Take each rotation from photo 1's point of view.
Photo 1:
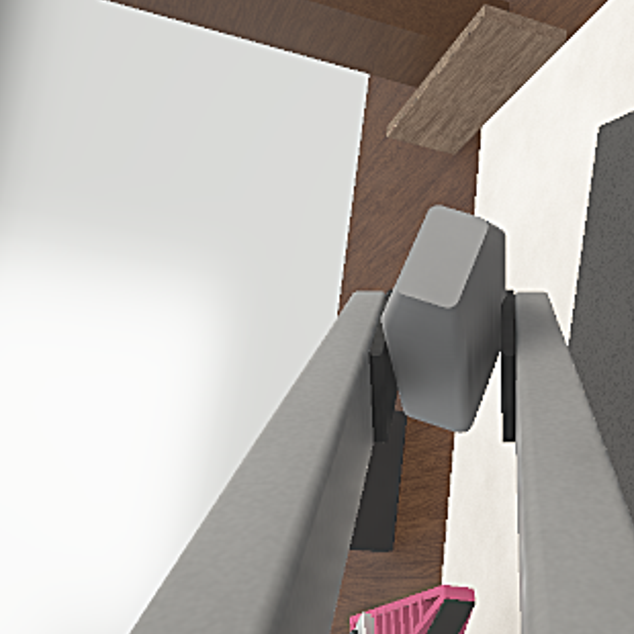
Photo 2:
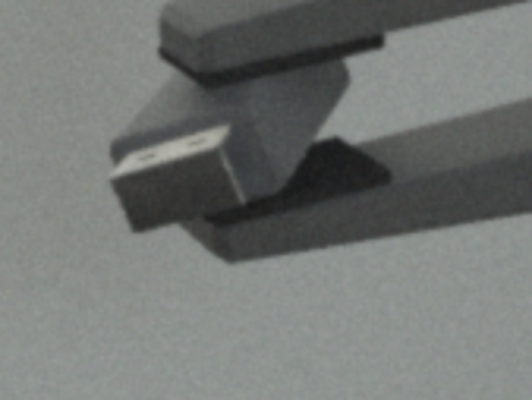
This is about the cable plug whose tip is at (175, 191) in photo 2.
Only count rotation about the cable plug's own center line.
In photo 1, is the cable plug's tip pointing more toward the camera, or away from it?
away
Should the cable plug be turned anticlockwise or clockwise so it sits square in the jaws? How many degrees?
anticlockwise, 19 degrees
